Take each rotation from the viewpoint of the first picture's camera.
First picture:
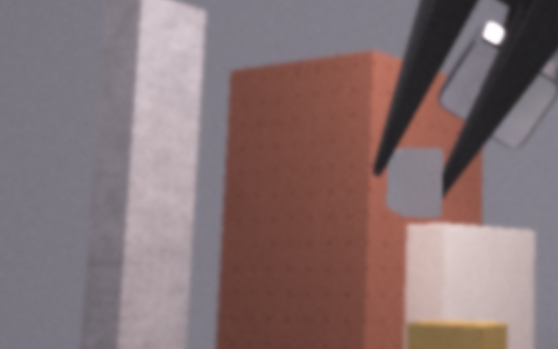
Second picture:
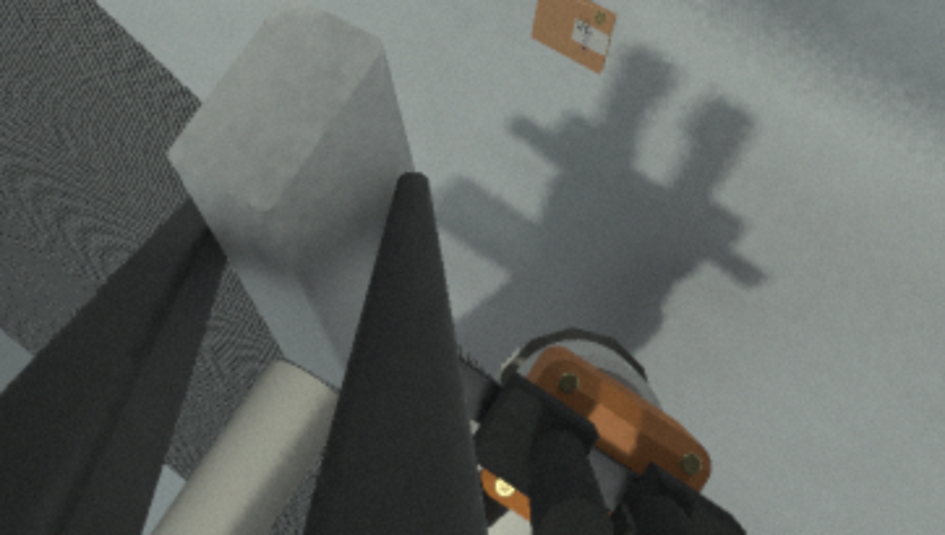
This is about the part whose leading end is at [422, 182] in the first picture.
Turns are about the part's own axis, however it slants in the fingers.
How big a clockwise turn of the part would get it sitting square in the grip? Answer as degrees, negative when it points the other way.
29
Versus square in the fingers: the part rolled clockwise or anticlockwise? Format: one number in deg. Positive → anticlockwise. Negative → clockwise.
29
